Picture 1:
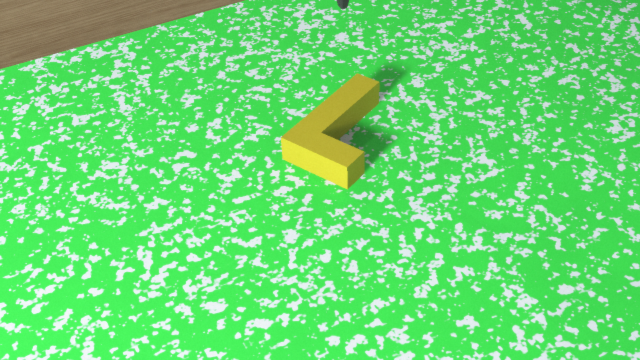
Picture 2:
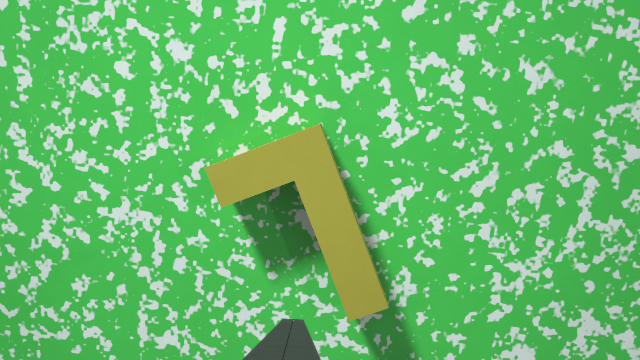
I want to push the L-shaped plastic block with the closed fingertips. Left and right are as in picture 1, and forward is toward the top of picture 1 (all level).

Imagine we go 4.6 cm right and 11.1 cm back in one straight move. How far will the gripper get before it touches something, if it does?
All the way
